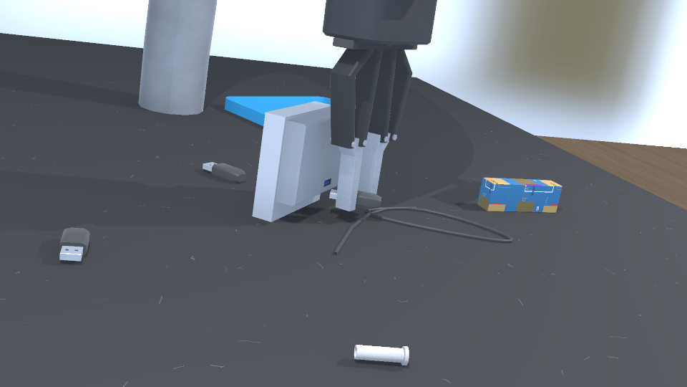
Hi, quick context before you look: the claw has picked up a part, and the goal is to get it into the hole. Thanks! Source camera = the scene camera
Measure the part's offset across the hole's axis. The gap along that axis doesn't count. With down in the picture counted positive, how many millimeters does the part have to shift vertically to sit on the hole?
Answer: -7.8 mm
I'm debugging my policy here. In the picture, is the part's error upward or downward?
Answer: Downward
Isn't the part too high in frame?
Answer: No
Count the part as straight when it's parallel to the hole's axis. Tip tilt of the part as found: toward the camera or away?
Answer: As found, the tip is tilted 19° toward the camera.
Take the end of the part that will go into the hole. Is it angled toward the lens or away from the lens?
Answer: Toward the lens
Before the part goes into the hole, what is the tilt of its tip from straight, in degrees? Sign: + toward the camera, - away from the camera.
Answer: +19°
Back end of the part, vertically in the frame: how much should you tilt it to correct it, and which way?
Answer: 6°, down
